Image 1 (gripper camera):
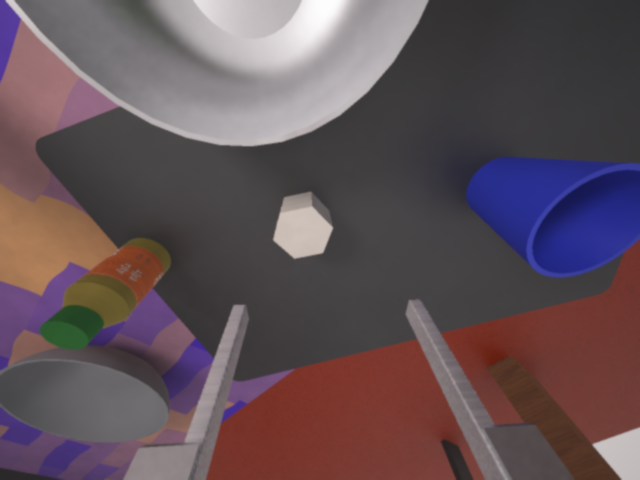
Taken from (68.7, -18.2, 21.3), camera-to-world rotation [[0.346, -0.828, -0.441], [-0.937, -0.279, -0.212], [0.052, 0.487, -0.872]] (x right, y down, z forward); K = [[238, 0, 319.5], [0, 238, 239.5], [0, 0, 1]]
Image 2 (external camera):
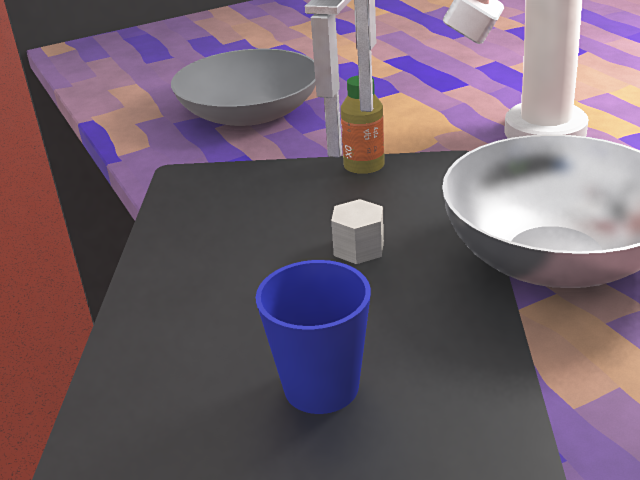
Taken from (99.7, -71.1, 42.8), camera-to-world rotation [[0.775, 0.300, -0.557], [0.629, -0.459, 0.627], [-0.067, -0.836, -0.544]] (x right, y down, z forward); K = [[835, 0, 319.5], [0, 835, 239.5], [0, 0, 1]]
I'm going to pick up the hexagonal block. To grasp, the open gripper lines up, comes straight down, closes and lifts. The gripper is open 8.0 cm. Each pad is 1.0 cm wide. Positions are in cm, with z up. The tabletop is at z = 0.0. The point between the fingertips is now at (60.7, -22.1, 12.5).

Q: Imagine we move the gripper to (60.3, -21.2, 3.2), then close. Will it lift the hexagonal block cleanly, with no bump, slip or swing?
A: Yes
